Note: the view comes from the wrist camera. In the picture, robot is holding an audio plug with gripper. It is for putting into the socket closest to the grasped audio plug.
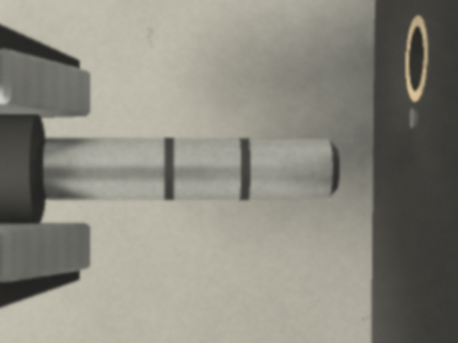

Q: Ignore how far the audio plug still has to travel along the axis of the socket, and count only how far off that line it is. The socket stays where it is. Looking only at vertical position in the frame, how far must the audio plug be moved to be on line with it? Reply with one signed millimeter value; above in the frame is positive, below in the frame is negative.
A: +11 mm
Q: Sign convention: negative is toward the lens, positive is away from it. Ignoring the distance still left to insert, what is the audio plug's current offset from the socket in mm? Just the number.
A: -3
